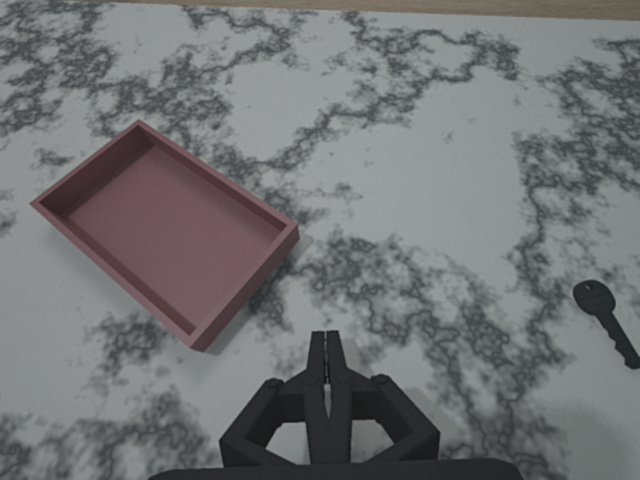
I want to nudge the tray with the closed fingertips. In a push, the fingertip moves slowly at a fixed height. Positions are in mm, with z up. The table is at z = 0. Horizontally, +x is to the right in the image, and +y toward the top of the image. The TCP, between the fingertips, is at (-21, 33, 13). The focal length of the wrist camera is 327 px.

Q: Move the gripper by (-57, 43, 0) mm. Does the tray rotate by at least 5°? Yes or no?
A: No
